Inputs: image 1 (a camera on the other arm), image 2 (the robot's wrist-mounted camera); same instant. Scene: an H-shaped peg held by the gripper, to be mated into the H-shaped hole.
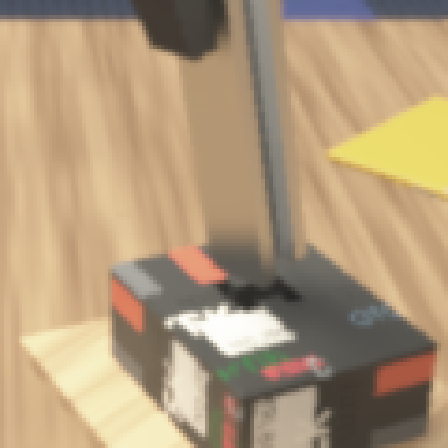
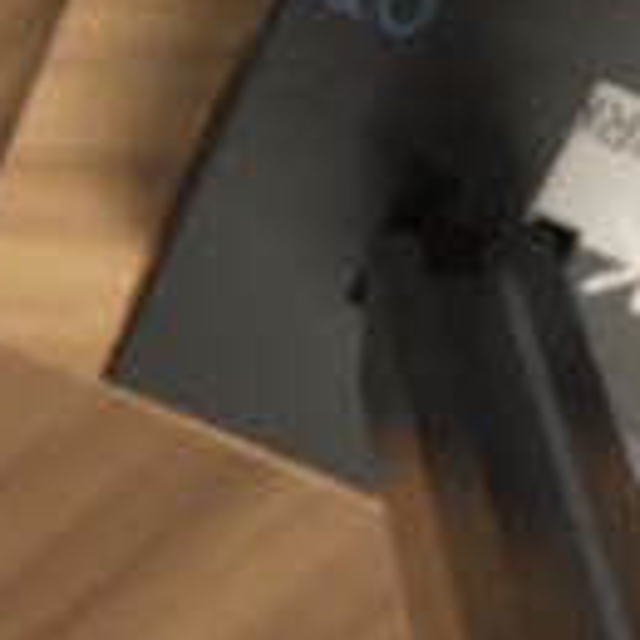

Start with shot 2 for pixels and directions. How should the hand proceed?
Swing the H-shaped peg's back end 14° left, pivoting on its tip. Roll it 21° clockwise, as seen from its back end. Then push it straight in.
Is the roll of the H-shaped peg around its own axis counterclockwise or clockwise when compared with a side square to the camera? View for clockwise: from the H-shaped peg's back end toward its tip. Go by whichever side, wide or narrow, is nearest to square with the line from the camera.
Clockwise
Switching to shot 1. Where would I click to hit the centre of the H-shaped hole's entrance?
(257, 291)
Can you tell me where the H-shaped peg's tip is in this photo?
(259, 259)
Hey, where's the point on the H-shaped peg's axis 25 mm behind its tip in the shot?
(244, 149)
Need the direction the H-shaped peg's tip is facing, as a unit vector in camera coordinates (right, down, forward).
[0.09, 0.76, 0.64]
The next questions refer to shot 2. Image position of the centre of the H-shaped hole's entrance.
(462, 266)
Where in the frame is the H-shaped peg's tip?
(453, 313)
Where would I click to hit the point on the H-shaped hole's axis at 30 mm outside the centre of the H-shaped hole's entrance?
(418, 486)
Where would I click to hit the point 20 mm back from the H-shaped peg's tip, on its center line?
(496, 465)
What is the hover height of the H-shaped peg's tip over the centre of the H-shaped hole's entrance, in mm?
6.9
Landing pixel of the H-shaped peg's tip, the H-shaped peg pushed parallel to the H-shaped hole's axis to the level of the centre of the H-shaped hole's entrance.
(462, 266)
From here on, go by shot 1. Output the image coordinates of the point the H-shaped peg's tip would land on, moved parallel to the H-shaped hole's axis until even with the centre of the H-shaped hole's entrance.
(257, 291)
